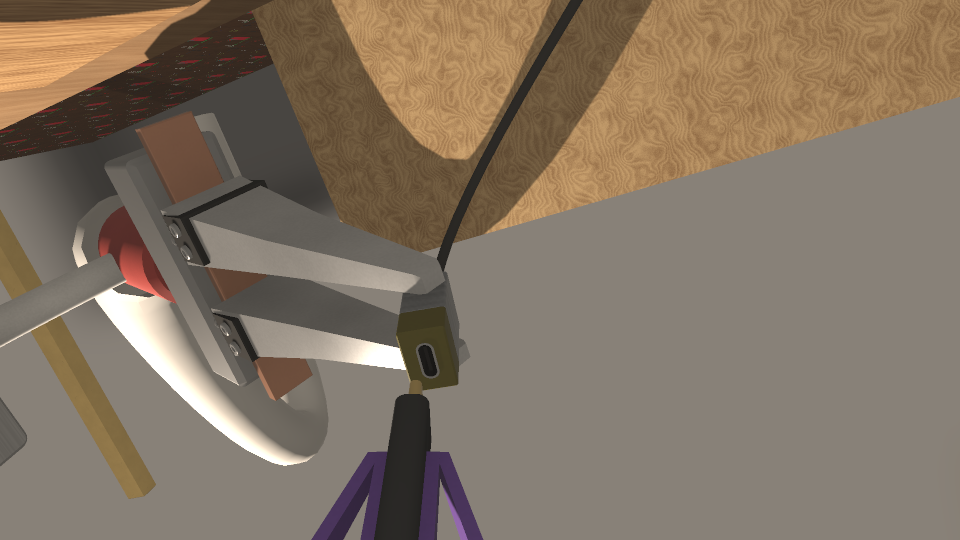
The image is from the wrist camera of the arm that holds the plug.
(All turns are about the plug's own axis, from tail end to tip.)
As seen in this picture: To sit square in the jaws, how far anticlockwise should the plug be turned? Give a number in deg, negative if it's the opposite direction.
0
